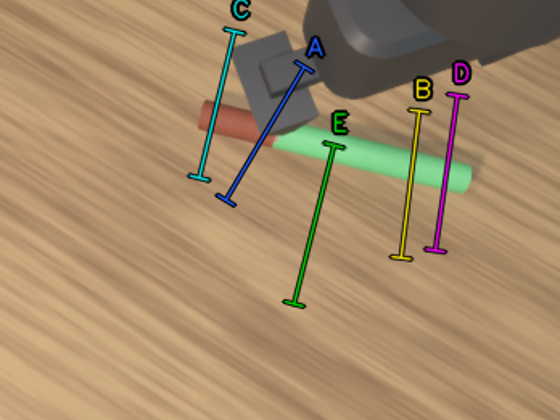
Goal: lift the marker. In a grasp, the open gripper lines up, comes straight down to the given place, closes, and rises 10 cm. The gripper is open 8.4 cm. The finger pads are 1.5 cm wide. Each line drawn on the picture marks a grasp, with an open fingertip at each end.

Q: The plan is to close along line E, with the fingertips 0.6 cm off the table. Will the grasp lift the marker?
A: No
